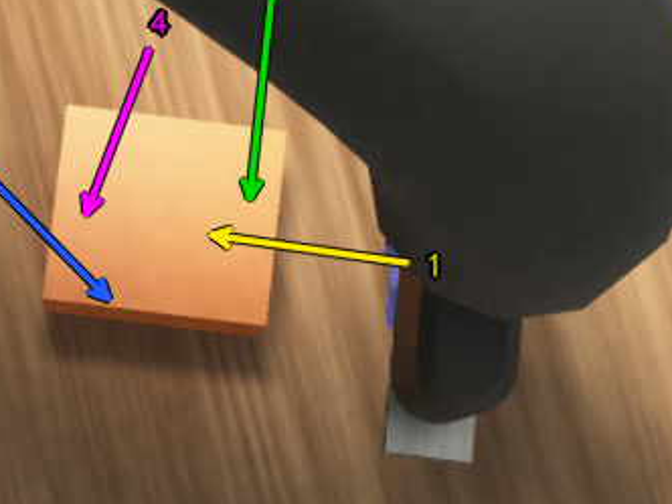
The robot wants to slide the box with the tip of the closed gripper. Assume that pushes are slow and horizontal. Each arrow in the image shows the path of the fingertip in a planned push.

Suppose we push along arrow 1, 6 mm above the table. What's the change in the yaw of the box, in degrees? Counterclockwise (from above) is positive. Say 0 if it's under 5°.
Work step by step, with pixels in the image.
The push goes from (406, 262) to (212, 235).
In the image, it goes mostly left.
The center of mass is at (163, 222). Projected to the push's height, it's at (161, 228).
The push's line passes through the center of mass.
Pushing left, through the center of mass, slides it with almost no turn.
Answer: 0
